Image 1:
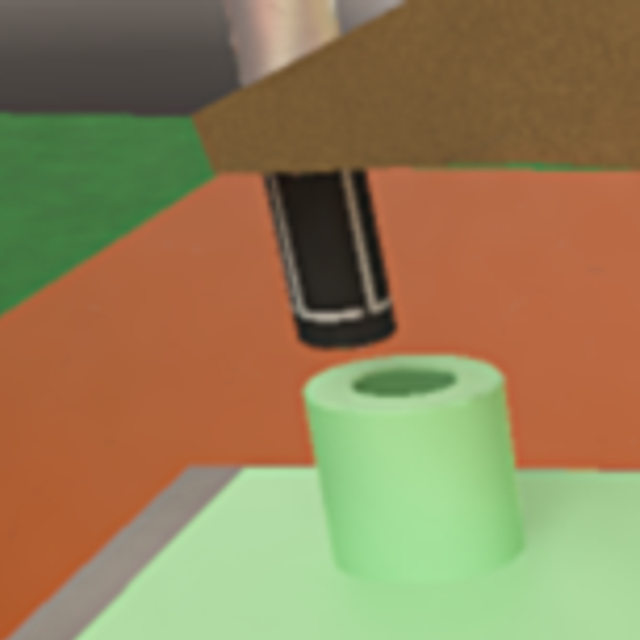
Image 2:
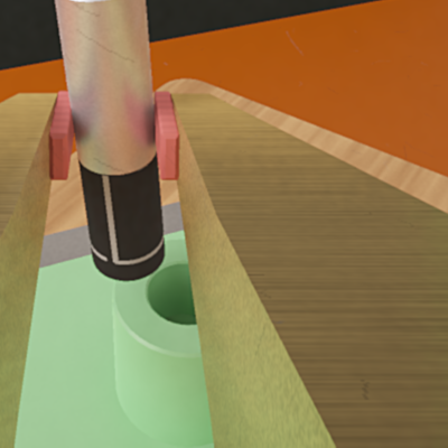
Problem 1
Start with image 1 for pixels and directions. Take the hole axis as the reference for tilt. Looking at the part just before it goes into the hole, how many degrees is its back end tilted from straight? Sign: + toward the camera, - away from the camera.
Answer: +2.8°
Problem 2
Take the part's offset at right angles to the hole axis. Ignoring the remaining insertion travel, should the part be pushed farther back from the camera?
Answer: Yes.
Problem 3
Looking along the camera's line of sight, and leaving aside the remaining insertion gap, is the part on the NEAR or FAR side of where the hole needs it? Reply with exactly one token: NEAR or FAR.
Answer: NEAR
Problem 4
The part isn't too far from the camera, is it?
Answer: No, it isn't.
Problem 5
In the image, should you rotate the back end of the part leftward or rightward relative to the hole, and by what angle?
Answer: Rightward, 2.2°
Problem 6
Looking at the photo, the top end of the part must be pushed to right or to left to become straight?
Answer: right
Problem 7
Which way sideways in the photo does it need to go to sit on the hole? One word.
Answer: right
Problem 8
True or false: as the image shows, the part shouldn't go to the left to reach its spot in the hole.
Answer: True
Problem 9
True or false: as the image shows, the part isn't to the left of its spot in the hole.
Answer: False
